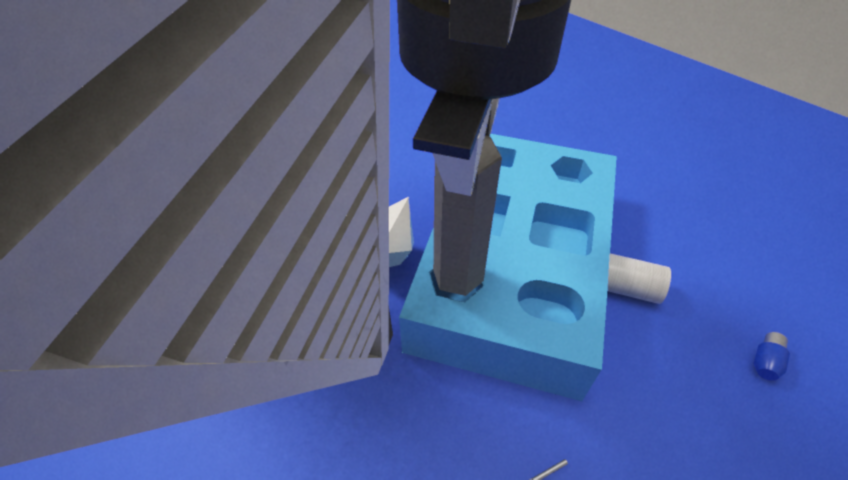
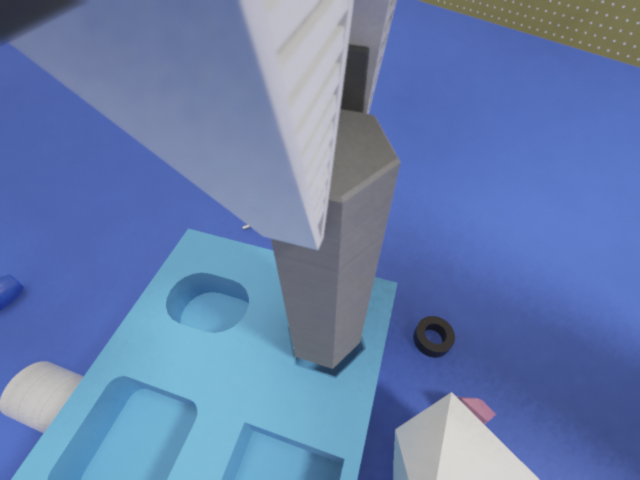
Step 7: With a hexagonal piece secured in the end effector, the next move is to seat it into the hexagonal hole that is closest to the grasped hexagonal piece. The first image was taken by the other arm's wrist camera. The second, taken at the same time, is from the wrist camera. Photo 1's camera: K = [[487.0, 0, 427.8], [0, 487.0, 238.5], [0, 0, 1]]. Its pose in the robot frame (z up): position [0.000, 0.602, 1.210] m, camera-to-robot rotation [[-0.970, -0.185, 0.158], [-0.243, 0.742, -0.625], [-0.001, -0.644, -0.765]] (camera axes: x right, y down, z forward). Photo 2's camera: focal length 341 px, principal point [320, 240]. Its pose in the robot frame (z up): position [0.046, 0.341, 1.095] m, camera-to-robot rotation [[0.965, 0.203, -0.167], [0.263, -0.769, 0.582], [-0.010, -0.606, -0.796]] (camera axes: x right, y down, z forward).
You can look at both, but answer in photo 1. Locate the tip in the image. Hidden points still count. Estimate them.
[458, 275]
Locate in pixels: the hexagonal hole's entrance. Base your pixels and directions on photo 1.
[456, 278]
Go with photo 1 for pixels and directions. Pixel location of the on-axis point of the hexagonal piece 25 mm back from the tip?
[459, 253]
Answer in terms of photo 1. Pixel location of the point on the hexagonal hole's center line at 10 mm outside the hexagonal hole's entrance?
[457, 270]
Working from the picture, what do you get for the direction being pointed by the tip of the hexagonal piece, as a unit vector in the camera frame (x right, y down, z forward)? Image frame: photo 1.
[0.00, 0.65, 0.76]
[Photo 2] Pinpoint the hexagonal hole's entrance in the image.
[325, 336]
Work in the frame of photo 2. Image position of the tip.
[323, 332]
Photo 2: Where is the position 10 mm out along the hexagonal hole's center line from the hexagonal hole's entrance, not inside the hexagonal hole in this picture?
[325, 328]
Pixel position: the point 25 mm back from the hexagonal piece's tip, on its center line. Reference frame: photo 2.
[323, 309]
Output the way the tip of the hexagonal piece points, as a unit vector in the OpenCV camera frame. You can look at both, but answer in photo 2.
[0.01, 0.60, 0.80]
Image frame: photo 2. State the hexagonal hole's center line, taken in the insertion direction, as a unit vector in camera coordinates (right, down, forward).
[0.01, 0.61, 0.80]
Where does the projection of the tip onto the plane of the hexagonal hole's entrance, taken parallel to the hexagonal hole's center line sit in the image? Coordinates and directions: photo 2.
[323, 335]
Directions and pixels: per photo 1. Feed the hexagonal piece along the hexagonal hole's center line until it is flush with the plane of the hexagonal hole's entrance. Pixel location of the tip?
[457, 279]
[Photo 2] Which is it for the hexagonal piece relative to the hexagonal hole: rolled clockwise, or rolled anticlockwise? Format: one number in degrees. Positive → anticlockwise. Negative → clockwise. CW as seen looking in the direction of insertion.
0
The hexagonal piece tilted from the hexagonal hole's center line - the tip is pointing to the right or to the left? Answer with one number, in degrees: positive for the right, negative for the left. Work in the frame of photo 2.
0
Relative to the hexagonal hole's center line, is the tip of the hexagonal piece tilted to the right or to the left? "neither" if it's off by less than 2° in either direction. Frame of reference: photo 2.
neither
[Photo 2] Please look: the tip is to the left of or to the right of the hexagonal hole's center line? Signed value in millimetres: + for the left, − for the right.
1.0
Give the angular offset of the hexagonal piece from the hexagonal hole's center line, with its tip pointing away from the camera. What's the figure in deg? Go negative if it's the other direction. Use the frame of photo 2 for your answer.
0
